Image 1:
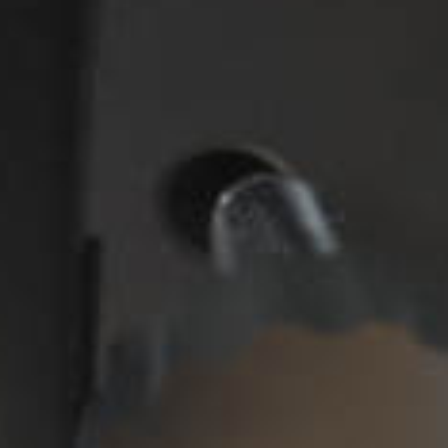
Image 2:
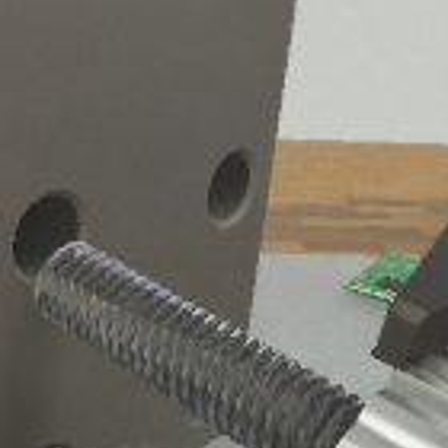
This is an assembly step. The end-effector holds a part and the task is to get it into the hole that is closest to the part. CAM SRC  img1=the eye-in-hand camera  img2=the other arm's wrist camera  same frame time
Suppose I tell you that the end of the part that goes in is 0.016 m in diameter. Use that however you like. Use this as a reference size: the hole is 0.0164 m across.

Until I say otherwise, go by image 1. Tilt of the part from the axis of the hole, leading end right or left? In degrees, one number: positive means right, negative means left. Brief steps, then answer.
Leading end at [276, 226]
50 mm back along its center line: [309, 387]
If it were straight, that would be at [247, 377]
The difference has a component of 62.8 px right
At about 11.37 px/mm, that's 62.8 / 11.37 = 5.5 mm
Its rear end leans asin(5.5 / 50) = 6° that way, so its leading end points left
=> -6

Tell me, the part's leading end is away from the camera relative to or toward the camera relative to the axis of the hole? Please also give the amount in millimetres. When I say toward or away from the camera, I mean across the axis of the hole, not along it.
0.0 mm

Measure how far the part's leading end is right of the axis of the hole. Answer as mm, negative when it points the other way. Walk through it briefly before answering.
Leading end at [276, 226], hole at [229, 206]
Gap along the axis ≈ 4.3 mm
Pushed straight in, it lands at [278, 218]
Its miss has a component of 50.4 px right
Scale that way ≈ 7.99 px/mm
Offset = 50.4 / 7.99 = 6.3 mm
=> 6.3
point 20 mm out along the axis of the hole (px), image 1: [214, 249]
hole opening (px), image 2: [52, 239]
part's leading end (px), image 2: [64, 278]
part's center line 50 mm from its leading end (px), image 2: [289, 416]
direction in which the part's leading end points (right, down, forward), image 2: [-0.70, -0.43, 0.58]
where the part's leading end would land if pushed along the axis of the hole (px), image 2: [49, 271]
